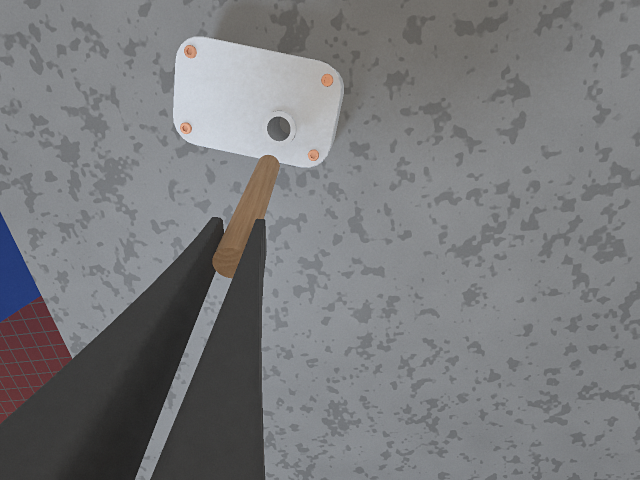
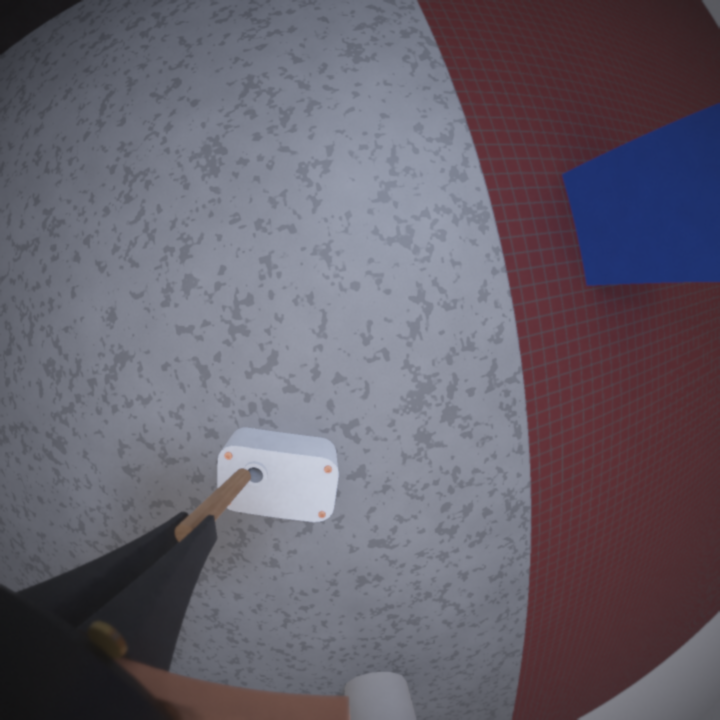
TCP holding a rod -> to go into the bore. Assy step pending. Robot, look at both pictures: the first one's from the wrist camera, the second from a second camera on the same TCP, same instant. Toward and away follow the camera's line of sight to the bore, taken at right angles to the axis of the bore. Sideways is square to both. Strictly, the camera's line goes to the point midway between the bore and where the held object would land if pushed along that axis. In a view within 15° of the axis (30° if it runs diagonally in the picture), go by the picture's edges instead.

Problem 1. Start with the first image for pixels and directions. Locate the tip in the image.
x=268, y=165

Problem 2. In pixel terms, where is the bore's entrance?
x=278, y=129

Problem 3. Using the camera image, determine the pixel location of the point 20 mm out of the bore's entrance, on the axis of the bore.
x=266, y=135

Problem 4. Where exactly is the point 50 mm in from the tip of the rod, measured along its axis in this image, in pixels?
x=237, y=246

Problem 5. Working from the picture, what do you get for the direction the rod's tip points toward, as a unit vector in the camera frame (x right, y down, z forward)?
[0.01, -0.50, 0.87]

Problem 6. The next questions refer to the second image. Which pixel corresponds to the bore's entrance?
x=254, y=475

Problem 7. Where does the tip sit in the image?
x=243, y=475

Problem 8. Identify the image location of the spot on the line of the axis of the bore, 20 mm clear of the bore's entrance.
x=246, y=495

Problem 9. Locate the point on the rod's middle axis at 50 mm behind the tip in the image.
x=194, y=526

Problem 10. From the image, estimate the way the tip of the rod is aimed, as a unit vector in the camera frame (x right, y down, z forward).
[-0.03, 0.00, 1.00]

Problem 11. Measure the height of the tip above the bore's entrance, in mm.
19.8 mm

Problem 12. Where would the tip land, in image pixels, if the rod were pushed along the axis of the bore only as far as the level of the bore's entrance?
x=251, y=457

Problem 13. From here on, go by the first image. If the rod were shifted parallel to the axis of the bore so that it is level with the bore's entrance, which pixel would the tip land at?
x=280, y=155

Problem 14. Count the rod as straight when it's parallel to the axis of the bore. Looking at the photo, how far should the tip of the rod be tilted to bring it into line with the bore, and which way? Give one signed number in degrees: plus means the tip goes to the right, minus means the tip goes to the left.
4°

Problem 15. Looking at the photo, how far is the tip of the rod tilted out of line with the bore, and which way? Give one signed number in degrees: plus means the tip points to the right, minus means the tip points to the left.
-4°

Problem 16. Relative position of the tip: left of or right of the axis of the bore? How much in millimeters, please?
Right, 0.3 mm

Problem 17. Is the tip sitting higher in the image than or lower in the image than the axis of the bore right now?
Lower

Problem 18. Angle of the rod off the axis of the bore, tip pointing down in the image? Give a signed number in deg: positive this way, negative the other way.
-8
